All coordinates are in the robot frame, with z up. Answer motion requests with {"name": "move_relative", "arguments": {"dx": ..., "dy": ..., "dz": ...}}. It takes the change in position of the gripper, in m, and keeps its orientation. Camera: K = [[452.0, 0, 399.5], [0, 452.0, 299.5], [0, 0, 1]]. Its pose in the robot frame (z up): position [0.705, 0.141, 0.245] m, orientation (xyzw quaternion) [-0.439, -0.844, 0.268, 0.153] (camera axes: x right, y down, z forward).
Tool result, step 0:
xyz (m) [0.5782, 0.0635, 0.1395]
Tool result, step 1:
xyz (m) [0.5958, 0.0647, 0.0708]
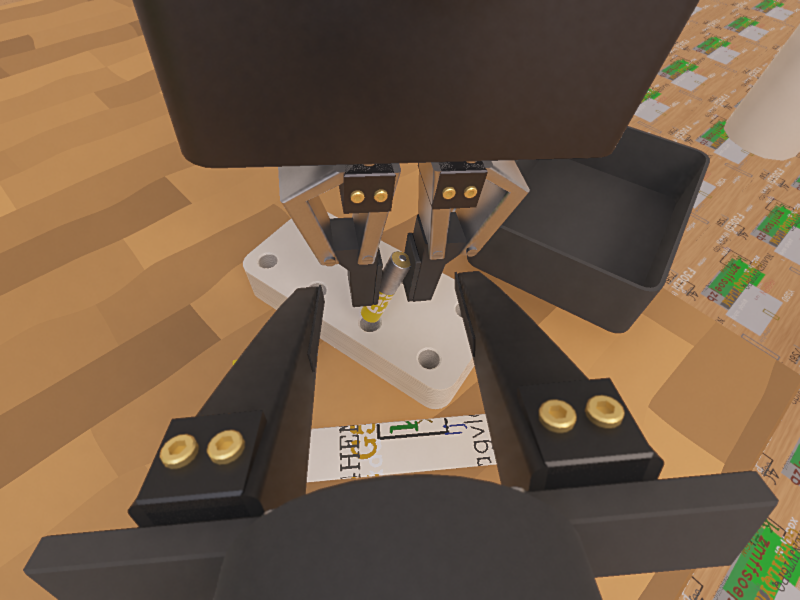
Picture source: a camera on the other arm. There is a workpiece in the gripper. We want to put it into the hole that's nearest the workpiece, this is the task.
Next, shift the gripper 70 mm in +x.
{"name": "move_relative", "arguments": {"dx": 0.0700, "dy": 0.0000, "dz": 0.0000}}
